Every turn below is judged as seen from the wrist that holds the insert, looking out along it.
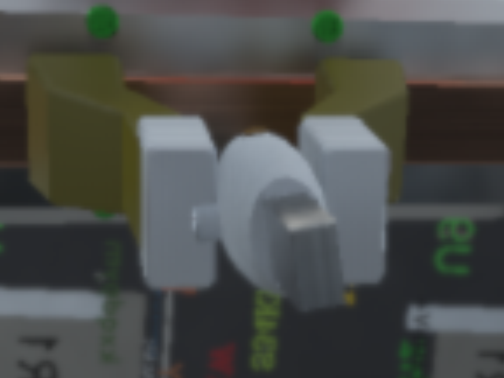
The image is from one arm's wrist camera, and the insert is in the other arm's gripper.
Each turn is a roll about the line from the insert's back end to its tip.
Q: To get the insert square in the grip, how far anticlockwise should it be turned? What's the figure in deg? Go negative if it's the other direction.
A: 9

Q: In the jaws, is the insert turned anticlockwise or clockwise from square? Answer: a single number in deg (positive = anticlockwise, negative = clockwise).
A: -9
